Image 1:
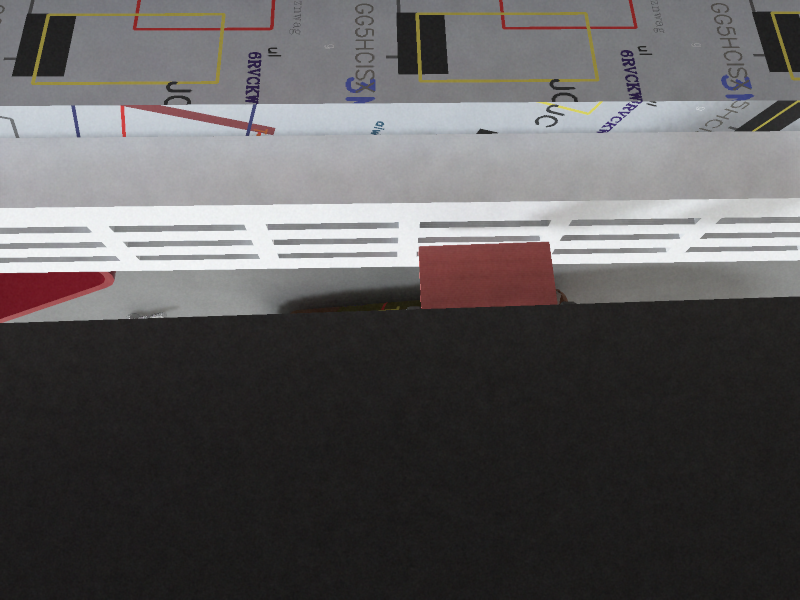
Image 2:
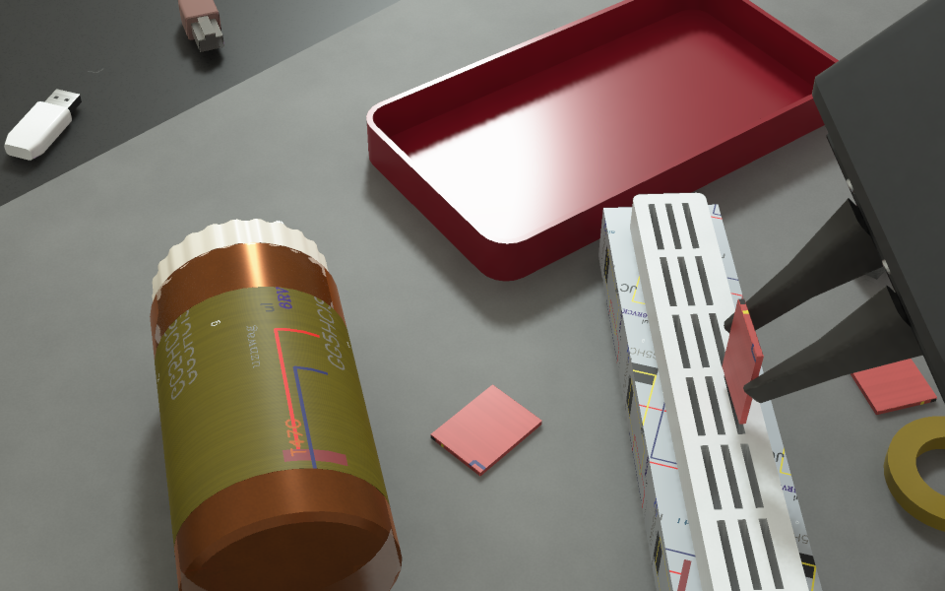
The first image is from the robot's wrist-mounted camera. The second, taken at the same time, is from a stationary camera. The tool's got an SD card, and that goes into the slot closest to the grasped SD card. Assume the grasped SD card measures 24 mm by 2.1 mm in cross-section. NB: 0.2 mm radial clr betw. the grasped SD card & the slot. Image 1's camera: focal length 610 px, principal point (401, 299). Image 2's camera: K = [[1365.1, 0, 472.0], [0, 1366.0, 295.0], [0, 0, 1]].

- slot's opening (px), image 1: (484, 224)
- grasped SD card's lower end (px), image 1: (483, 245)
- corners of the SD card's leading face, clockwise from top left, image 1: (418, 245), (549, 240), (547, 246), (418, 250)
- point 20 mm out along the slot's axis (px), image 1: (493, 326)
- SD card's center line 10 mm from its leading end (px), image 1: (487, 295)
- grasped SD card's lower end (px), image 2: (733, 395)
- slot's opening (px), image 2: (734, 404)
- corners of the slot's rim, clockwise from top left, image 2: (723, 375), (731, 375), (745, 434), (737, 434)
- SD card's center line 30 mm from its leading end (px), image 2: (749, 331)
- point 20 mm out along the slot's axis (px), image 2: (743, 363)
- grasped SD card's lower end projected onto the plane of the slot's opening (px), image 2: (731, 403)
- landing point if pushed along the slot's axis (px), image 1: (481, 226)
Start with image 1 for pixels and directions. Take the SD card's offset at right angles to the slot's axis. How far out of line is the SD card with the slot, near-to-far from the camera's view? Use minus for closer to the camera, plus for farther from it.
+1 mm
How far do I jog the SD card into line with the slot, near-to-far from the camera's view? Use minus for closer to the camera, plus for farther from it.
-1 mm
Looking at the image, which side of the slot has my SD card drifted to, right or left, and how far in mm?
Left, 1 mm
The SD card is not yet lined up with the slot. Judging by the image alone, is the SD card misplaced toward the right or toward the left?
Toward the left
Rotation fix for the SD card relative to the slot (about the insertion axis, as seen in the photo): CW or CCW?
CW
